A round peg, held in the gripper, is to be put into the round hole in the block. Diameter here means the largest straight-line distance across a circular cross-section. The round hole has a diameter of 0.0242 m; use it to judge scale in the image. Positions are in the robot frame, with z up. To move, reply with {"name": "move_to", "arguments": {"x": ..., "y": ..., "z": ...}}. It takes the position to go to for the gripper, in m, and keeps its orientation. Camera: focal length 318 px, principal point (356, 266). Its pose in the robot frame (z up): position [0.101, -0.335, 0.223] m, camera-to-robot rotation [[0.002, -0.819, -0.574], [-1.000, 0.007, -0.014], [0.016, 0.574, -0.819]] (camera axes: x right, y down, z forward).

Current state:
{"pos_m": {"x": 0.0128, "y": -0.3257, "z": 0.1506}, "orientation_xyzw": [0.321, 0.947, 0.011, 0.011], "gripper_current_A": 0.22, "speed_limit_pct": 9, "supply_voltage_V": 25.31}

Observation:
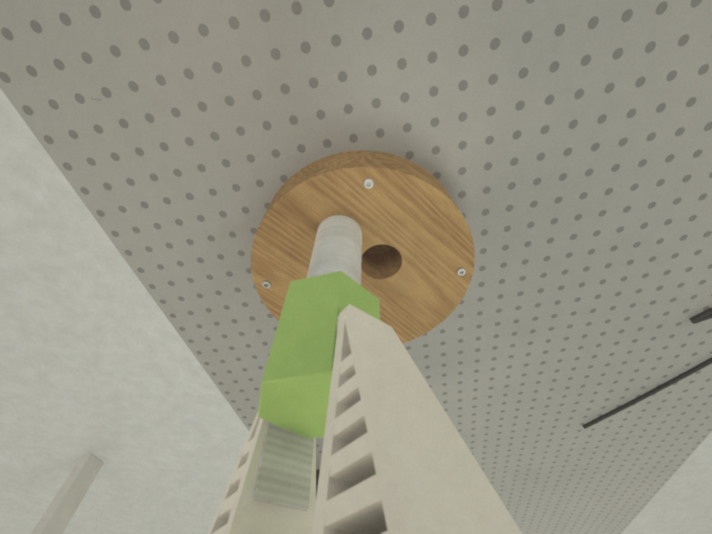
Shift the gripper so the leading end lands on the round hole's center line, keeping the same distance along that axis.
{"name": "move_to", "arguments": {"x": -0.0065, "y": -0.3489, "z": 0.1506}}
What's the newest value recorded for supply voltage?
25.31 V
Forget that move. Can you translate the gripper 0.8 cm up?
{"name": "move_to", "arguments": {"x": 0.0128, "y": -0.3257, "z": 0.1586}}
